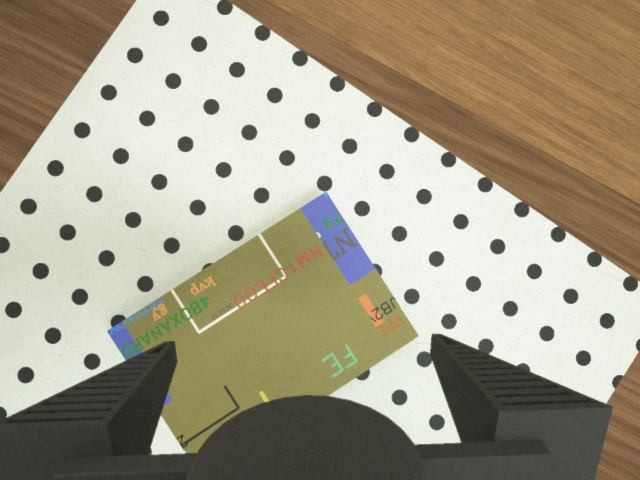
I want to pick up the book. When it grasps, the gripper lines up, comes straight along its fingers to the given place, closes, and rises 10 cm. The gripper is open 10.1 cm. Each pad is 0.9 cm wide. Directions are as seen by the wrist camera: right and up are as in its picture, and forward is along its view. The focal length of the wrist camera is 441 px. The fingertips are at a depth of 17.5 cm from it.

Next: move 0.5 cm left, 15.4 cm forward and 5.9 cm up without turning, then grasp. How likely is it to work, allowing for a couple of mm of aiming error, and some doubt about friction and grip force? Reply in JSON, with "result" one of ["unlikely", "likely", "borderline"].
{"result": "unlikely"}

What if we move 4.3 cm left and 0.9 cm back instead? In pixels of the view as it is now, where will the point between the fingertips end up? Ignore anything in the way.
[189, 353]

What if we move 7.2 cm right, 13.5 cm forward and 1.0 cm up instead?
[413, 286]
